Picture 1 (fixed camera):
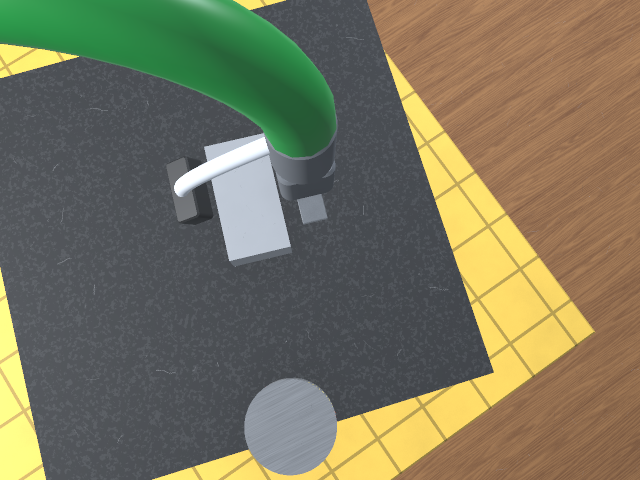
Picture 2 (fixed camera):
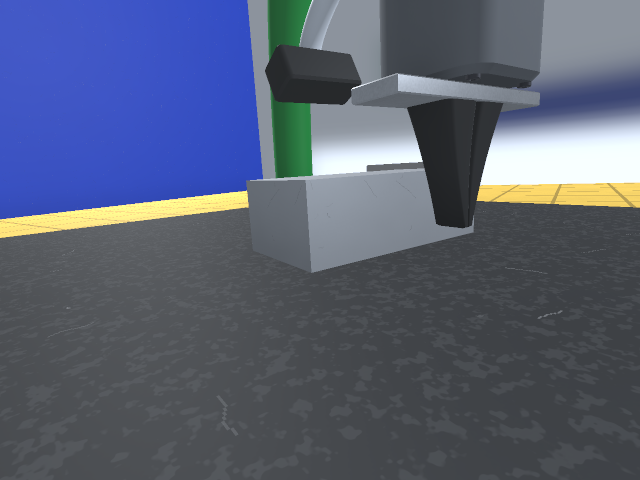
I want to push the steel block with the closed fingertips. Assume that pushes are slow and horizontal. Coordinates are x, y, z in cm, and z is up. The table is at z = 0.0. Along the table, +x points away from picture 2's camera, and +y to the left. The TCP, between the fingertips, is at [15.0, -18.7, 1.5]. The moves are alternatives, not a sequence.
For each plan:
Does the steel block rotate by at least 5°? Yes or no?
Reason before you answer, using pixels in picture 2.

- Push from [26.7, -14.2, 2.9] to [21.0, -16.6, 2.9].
Center of mass: [366, 207]
Path: [336, 185] to [381, 188]
Looking along the push, its line passes 1.5 cm left of the center of mass.
Pushing on the left turns it clockwise.
Answer: Yes

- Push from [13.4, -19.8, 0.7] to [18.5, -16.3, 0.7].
Center of mass: [366, 207]
Path: [495, 248] to [385, 231]
The line of the push goes through the center of mass.
That leaves almost no lever to turn it.
Answer: No

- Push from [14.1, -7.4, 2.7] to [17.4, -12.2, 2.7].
Center of mass: [366, 207]
Path: [188, 214] to [306, 201]
Looking along the push, its line passes 0.1 cm right of the center of mass.
That leaves almost no lever to turn it.
Answer: No

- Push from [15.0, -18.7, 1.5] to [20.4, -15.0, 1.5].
Center of mass: [366, 207]
Path: [453, 226] to [357, 215]
The line of the push goes through the center of mass.
That leaves almost no lever to turn it.
Answer: No

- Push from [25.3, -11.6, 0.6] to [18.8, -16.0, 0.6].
Center of mass: [366, 207]
Path: [304, 219] to [379, 232]
The line of the push goes through the center of mass.
That leaves almost no lever to turn it.
Answer: No

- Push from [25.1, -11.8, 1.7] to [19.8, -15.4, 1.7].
Center of mass: [366, 207]
Path: [305, 205] to [365, 212]
The line of the push goes through the center of mass.
That leaves almost no lever to turn it.
Answer: No
